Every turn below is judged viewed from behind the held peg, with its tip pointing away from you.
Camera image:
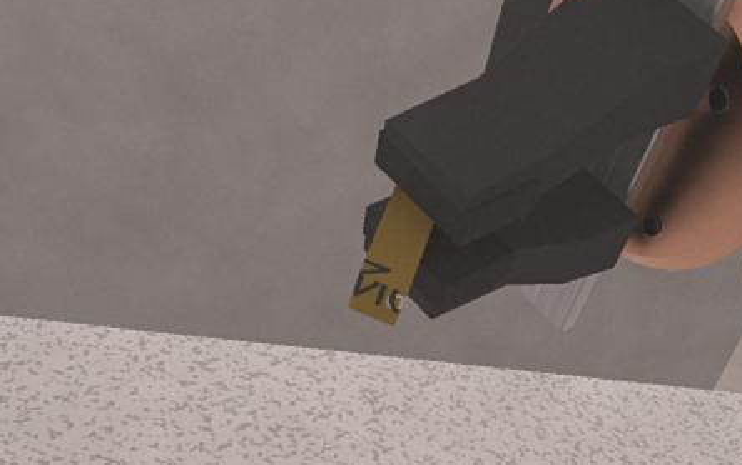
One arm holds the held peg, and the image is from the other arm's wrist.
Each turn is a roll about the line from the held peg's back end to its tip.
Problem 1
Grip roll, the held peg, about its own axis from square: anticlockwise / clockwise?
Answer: Anticlockwise
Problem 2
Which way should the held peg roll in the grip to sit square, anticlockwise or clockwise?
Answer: Clockwise
